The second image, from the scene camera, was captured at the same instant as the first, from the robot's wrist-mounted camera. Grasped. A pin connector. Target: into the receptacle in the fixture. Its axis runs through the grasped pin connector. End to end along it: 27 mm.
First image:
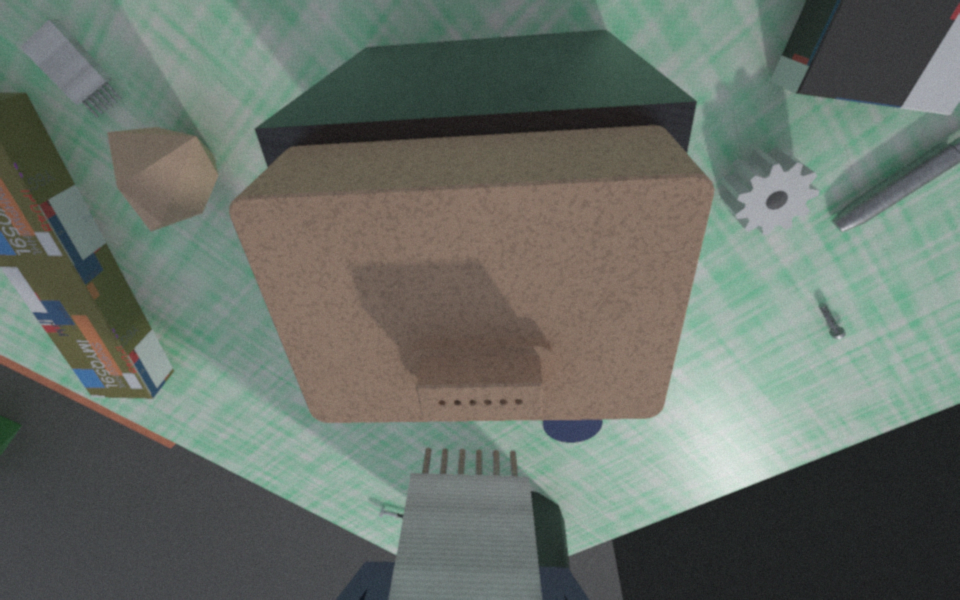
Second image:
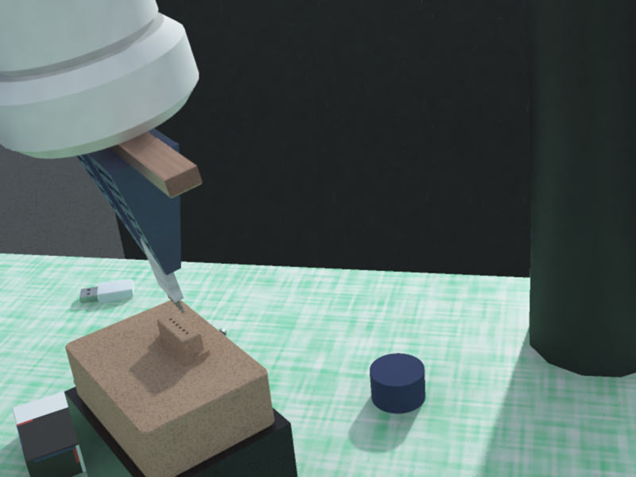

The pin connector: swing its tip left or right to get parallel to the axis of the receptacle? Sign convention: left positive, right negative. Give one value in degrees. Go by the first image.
-1
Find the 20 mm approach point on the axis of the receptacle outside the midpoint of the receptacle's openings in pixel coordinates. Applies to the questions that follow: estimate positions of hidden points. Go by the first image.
(474, 516)
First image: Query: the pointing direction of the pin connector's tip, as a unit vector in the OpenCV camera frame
[0.01, -0.47, 0.88]
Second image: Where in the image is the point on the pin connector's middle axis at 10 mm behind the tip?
(167, 282)
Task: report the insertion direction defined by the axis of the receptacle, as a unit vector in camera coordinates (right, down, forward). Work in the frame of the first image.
[0.04, -0.60, 0.80]
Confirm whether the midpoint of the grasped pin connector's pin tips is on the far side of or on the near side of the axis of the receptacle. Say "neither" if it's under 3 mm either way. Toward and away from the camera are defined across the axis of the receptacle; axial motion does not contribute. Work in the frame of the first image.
neither
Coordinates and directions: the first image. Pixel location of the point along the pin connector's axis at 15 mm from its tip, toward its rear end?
(467, 540)
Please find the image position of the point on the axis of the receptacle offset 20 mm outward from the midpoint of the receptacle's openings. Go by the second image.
(169, 279)
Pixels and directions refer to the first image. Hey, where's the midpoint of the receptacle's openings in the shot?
(480, 402)
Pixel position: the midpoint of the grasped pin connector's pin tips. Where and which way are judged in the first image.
(470, 451)
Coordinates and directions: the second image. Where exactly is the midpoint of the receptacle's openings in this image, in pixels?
(178, 326)
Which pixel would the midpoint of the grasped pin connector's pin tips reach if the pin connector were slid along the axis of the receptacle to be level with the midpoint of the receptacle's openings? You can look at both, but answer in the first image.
(473, 404)
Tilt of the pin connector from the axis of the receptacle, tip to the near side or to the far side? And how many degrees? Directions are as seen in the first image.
Far side, 9°
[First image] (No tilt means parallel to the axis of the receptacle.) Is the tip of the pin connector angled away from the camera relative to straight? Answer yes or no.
yes
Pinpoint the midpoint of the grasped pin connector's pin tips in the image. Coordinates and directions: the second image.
(176, 305)
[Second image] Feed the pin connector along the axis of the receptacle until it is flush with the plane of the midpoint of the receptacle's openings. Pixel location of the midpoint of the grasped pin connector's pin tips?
(180, 326)
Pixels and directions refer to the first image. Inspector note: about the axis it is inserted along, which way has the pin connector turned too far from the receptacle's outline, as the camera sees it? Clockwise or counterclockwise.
clockwise
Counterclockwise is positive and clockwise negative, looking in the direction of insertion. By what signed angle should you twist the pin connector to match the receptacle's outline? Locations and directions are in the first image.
+6°
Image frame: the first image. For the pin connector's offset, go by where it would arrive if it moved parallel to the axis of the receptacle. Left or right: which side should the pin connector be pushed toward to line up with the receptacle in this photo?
right
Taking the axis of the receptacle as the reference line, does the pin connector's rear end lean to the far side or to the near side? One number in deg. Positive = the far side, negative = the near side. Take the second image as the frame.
-1
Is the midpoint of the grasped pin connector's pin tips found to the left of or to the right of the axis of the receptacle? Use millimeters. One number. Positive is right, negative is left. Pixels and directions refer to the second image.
0.7
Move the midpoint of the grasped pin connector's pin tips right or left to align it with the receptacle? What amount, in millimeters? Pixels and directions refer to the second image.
Left, 0.7 mm
